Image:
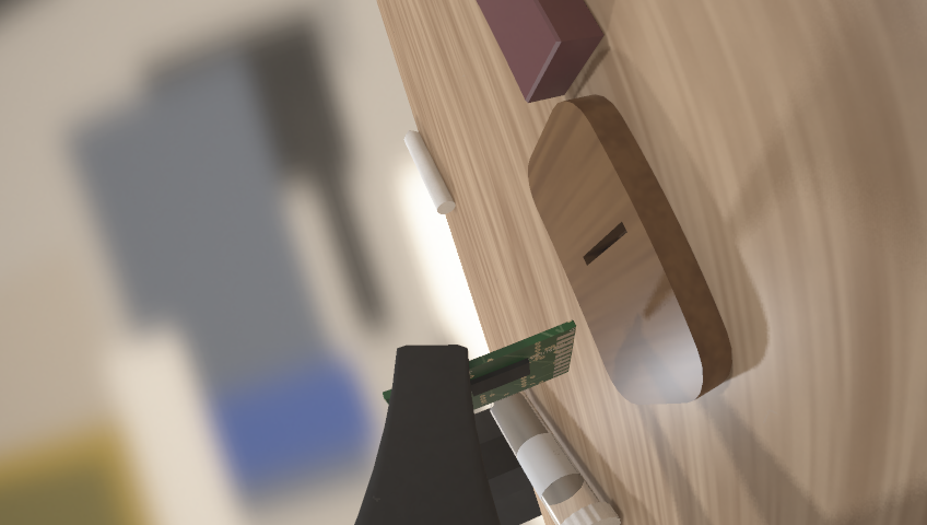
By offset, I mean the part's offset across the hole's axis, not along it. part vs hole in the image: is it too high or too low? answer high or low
low
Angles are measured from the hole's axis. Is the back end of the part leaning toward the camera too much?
No
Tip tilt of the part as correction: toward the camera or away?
As correction, the tip should be tilted 6° away from the camera.
